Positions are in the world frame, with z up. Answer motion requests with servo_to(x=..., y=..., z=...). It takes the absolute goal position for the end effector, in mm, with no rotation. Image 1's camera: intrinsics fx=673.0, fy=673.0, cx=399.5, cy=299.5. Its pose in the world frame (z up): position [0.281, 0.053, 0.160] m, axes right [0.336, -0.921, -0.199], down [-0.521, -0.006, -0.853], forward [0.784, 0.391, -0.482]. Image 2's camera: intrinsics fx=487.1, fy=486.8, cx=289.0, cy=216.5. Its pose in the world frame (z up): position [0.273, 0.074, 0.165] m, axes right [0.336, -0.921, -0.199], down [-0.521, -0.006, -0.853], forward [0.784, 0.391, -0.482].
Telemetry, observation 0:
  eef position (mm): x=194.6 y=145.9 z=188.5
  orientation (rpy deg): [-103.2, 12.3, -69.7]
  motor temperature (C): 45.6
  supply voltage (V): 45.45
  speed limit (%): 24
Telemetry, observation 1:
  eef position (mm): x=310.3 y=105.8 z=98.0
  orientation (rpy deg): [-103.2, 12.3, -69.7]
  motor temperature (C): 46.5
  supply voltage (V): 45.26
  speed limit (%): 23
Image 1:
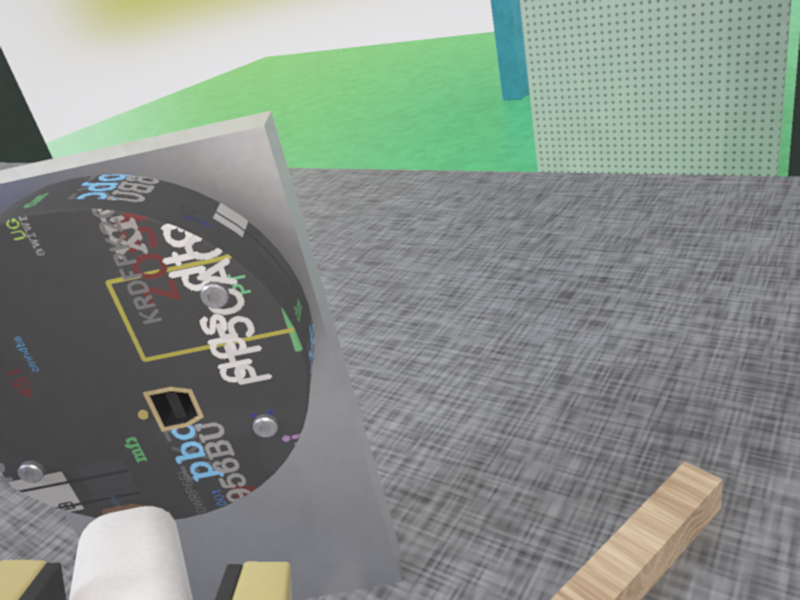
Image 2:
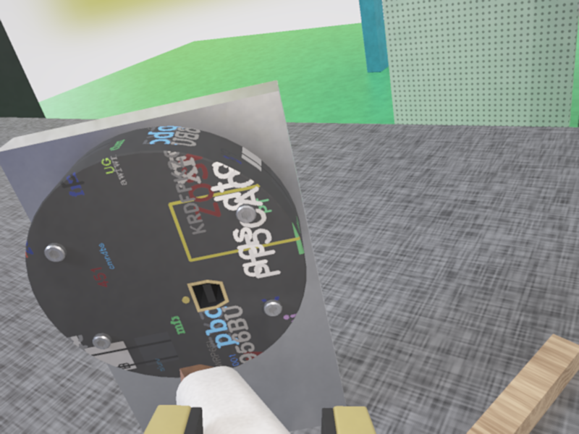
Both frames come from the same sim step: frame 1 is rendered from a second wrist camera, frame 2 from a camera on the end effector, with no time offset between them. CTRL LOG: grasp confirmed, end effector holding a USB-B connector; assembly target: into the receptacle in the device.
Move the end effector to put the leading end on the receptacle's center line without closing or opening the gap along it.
servo_to(x=310.1, y=106.3, z=97.7)
